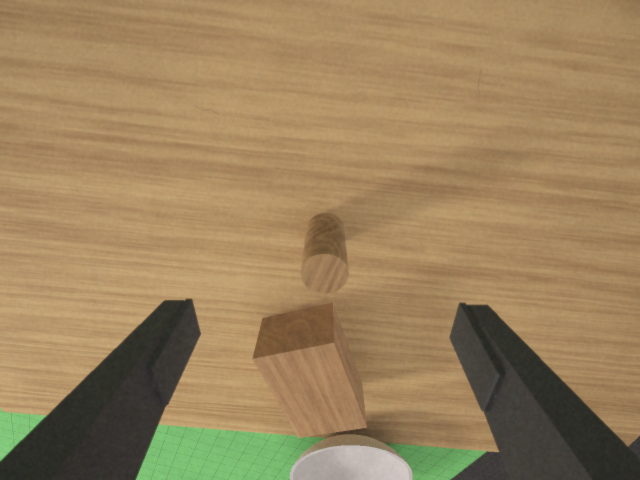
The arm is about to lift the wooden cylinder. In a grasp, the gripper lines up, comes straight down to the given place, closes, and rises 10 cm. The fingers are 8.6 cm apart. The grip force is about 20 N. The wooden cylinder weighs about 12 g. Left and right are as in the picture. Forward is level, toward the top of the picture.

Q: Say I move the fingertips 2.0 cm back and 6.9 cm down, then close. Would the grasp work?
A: Yes.

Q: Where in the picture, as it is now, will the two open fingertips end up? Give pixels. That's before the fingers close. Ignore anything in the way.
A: [249, 256] and [403, 257]

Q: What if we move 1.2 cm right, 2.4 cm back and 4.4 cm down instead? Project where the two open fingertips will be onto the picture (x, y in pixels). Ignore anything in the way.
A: [262, 292] and [437, 294]

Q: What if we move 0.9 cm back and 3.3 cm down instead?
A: [227, 279] and [423, 282]
